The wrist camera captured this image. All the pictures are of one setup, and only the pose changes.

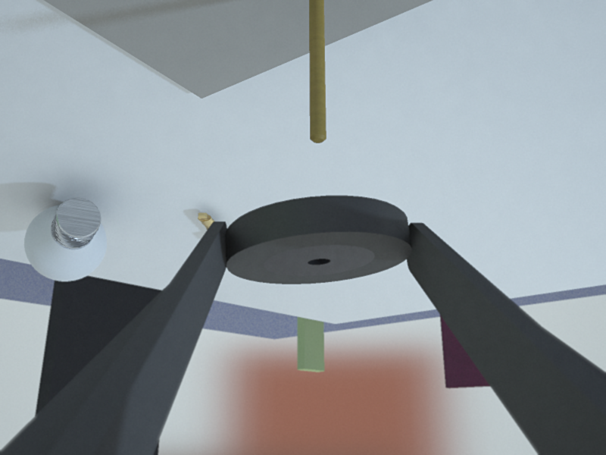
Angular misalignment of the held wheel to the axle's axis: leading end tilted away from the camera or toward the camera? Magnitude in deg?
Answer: 0°

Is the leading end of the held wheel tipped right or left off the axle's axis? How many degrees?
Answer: left, 4°

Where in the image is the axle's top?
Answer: (318, 140)

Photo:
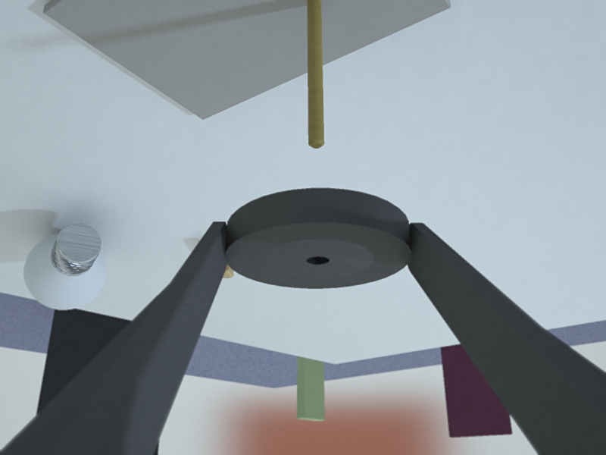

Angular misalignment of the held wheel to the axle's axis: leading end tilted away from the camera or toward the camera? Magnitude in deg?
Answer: 0°

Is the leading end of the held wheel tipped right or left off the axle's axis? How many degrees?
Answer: 0°

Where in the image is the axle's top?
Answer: (316, 145)

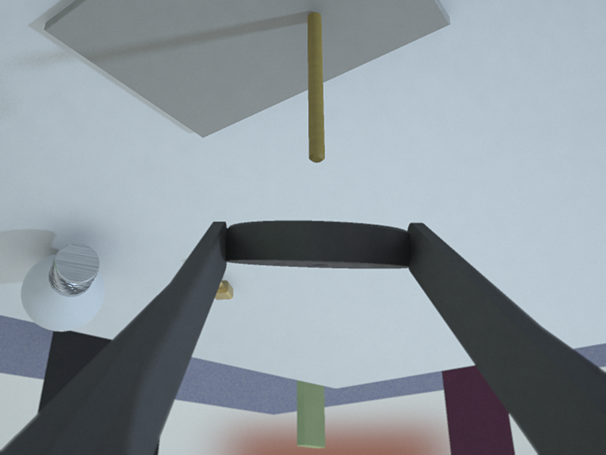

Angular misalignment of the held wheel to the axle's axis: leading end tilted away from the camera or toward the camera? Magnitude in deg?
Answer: toward, 20°

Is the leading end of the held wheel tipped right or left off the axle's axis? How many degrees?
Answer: right, 3°

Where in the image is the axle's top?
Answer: (316, 160)

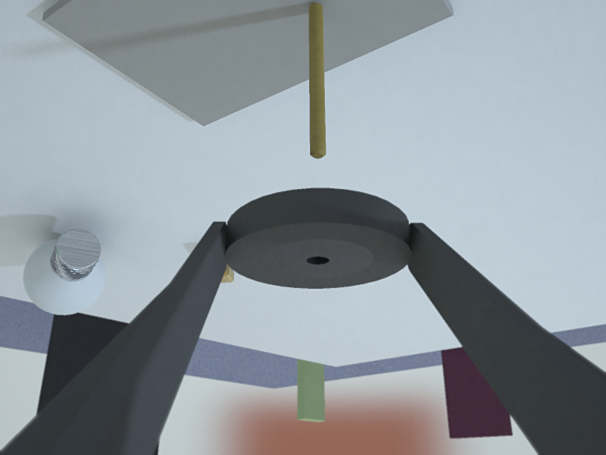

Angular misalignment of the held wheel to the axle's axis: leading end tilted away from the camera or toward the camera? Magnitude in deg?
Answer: 0°

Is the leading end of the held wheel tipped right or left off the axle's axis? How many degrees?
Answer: 0°

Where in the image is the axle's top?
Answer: (317, 156)

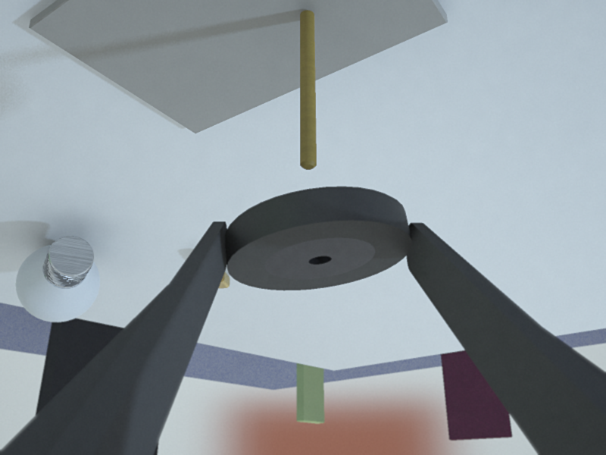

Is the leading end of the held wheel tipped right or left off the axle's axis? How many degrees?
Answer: left, 7°

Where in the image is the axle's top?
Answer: (308, 167)

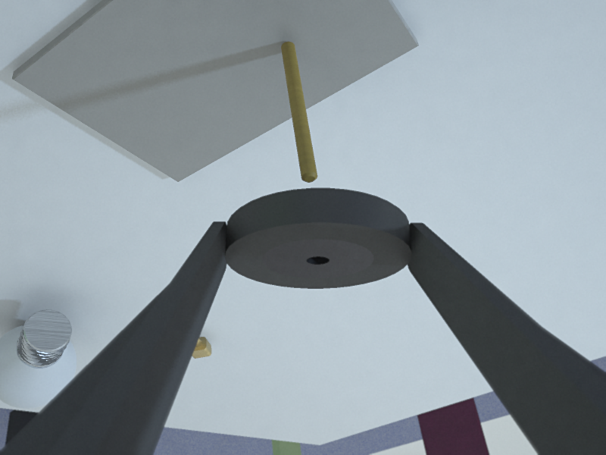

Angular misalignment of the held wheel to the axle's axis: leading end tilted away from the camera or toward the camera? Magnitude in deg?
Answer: toward, 8°

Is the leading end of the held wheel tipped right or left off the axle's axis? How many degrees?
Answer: right, 8°

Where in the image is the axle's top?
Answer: (309, 179)

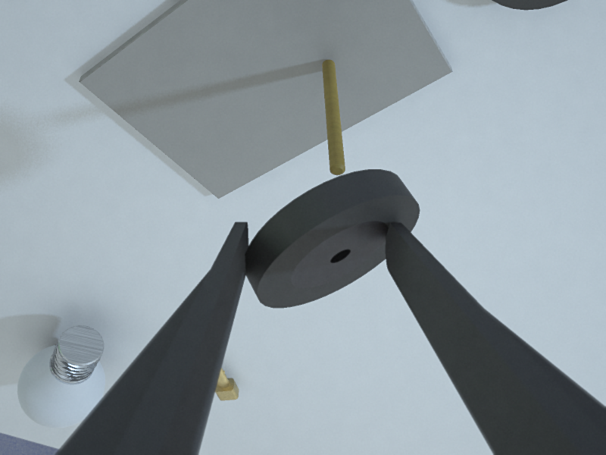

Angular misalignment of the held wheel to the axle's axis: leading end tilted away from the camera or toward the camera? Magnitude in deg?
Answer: toward, 15°

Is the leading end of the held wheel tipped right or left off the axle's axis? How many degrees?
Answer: left, 25°

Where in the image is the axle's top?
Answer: (337, 171)

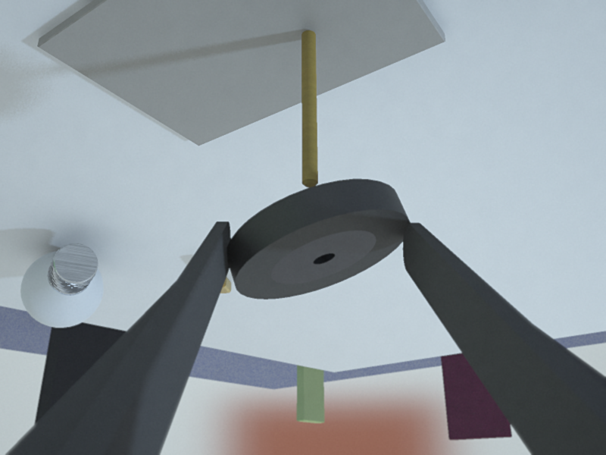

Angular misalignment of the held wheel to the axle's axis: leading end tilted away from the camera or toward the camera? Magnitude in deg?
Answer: away, 1°

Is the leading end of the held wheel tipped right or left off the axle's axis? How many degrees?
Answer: left, 19°

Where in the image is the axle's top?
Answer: (310, 185)
